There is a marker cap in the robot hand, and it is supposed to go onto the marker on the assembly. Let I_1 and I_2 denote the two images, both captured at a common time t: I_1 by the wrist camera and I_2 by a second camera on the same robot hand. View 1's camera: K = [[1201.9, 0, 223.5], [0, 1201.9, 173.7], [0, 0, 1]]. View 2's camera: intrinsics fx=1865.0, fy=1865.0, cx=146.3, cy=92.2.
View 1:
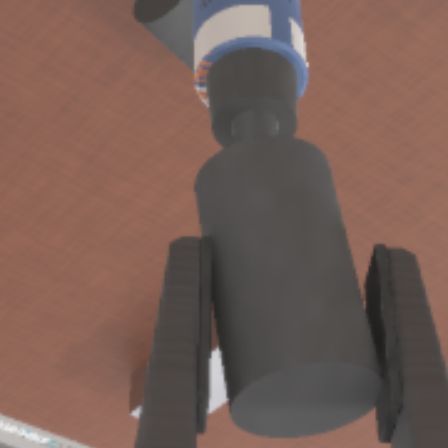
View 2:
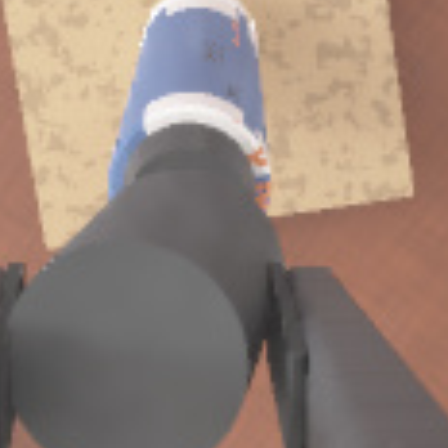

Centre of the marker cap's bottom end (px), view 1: [261, 178]
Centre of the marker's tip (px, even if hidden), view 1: [257, 157]
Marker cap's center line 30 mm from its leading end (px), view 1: [301, 373]
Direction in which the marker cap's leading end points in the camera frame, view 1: [-0.14, -0.78, 0.61]
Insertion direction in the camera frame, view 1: [-0.03, -0.74, 0.68]
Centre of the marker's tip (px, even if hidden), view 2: [186, 225]
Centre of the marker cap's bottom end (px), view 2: [183, 268]
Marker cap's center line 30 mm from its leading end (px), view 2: [132, 350]
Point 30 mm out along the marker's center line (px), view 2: [178, 321]
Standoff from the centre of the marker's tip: 6.1 mm
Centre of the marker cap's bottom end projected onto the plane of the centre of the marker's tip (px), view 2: [185, 250]
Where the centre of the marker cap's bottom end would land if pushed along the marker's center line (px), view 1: [259, 145]
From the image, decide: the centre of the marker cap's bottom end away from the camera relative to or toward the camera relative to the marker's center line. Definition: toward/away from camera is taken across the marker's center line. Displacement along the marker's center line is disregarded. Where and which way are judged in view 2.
Away
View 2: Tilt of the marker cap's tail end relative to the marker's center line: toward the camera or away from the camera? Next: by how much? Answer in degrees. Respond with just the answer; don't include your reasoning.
Toward, 3°
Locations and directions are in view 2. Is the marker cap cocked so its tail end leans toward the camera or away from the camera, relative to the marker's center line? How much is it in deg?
Toward, 3°
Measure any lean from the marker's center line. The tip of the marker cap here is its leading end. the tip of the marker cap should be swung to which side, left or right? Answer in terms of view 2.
left
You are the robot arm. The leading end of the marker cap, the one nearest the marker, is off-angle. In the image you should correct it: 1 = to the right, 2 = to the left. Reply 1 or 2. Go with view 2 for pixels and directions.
2
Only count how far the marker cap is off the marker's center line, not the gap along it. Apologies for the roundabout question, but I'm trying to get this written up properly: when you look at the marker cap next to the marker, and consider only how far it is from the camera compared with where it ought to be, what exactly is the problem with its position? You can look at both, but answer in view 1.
It's too close to the camera
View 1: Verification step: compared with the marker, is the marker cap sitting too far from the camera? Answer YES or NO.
NO
